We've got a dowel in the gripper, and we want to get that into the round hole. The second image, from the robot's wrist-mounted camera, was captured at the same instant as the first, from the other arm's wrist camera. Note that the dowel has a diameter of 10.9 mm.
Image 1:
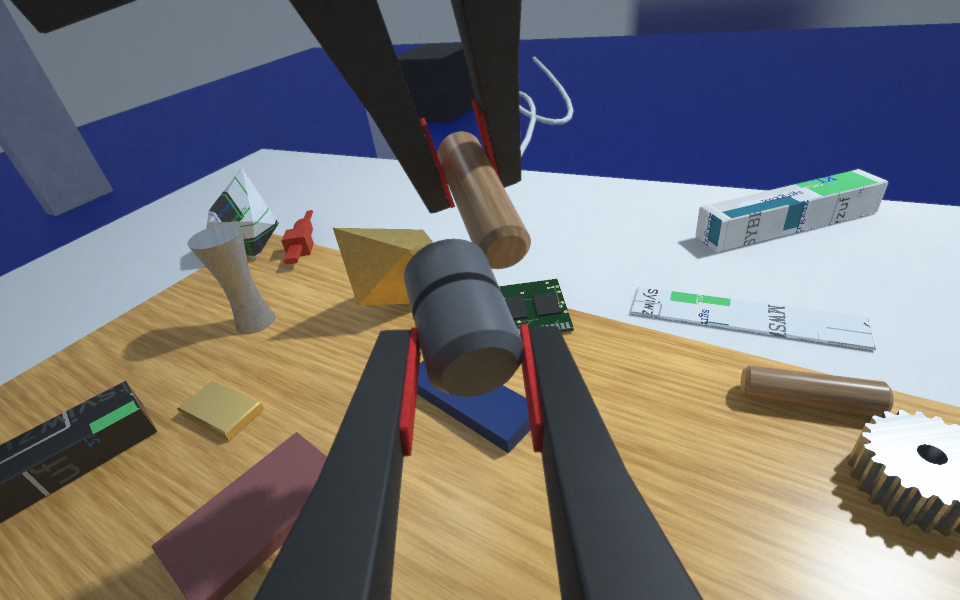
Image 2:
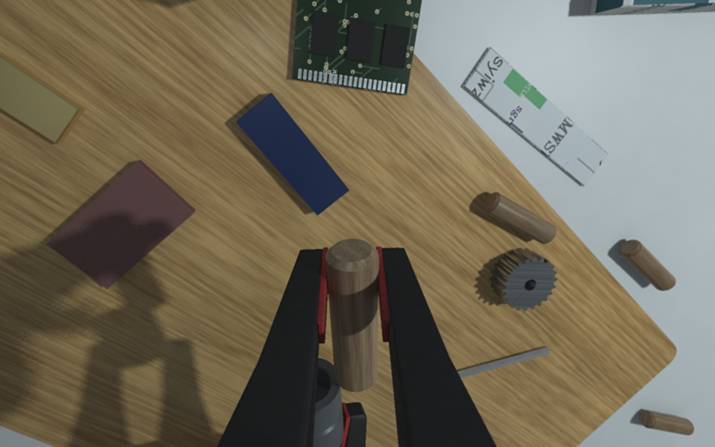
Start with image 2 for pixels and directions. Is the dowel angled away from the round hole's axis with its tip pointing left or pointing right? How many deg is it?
0.0°
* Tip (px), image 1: (506, 252)
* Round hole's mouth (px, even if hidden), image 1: (446, 272)
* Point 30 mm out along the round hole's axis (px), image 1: (417, 186)
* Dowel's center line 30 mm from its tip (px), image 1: (467, 170)
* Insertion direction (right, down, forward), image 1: [0.26, 0.69, -0.67]
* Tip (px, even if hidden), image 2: (356, 376)
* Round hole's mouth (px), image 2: (308, 383)
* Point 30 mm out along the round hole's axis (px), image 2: (296, 292)
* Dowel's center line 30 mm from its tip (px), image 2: (353, 285)
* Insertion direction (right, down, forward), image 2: [0.02, 0.86, 0.52]
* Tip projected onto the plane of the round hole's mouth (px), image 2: (356, 378)
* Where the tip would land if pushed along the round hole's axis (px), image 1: (507, 254)
